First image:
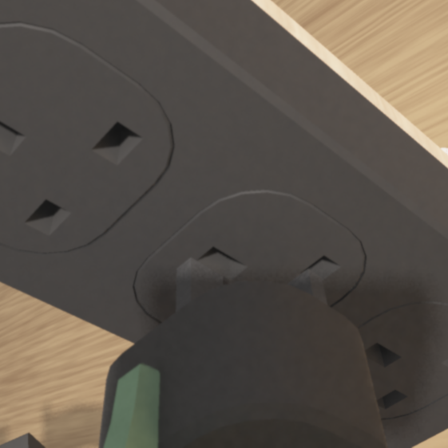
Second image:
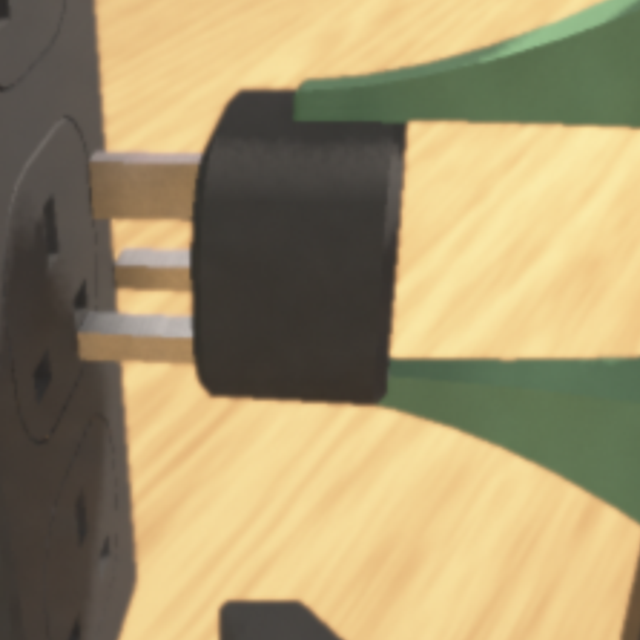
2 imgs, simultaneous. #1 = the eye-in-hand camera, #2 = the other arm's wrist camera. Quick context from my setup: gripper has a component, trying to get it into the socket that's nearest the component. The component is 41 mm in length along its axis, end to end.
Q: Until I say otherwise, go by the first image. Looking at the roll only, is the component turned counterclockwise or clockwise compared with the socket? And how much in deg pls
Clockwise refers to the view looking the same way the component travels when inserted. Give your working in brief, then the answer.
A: Across its leading end, its midline runs from (181, 322) to (280, 248)
Matched to the socket, that would run from (182, 323) to (279, 247)
So it's rolled about 2° clockwise
Answer: 2° clockwise

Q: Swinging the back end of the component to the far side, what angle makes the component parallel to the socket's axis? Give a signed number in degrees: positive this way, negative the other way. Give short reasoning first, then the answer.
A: If it were straight, the component would be seen about 48° from end-on
It's seen about 48° from end-on
Its back end leans 48 - 48 = 0°
Answer: 0

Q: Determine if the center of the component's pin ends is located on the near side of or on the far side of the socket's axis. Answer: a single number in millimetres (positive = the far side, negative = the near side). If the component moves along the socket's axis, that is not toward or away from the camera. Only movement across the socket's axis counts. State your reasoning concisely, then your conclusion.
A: The first image: leading end at (228, 287), socket at (249, 279)
The second image: leading end at (95, 237), socket at (56, 280)
Let g be the gap along the axis, d the offset away from the first image's camera, and s the offset to the right in the first image
s ≈ -4.3 mm
In the first image it looks 1.2 mm out along the axis: 0.74 g + 0.67 d + 0.01 s = 1.2
In the second image it looks 5.2 mm out along the axis: 0.96 g - 0.09 d + 0.26 s = 5.2
Solving: g = 6.1 mm, d = -4.9 mm
Answer: -4.9
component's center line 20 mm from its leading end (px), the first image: (233, 374)
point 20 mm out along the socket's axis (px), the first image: (256, 359)
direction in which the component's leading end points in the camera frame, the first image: [-0.06, -0.66, 0.75]
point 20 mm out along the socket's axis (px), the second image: (194, 284)
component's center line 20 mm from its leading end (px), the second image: (238, 241)
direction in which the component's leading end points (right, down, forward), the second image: [-0.97, -0.08, 0.25]
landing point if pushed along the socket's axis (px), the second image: (52, 236)
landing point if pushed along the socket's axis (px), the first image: (227, 264)

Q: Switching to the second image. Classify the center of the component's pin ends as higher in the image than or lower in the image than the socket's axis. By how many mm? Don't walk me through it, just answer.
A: 6.0 mm higher

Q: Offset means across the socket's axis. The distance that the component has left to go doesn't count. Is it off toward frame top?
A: Yes
